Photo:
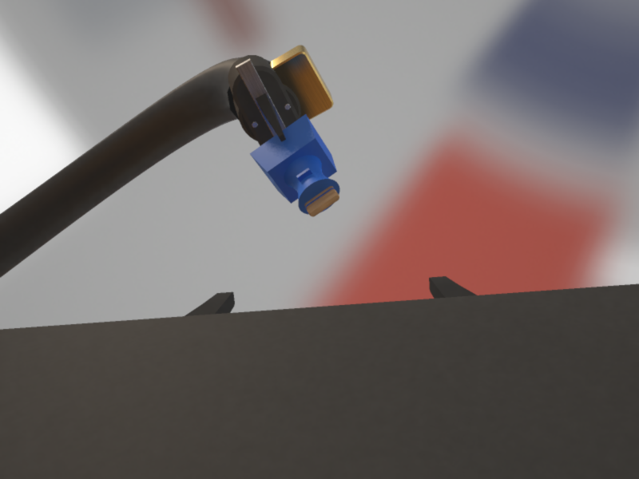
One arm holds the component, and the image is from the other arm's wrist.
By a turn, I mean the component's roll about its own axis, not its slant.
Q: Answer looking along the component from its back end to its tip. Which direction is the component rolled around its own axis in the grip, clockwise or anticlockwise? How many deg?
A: Clockwise, 6.3 degrees
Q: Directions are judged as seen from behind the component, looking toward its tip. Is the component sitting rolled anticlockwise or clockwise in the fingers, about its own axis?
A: Clockwise
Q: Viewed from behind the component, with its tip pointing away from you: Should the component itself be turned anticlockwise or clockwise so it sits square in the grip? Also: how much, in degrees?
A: Anticlockwise, 6.3 degrees
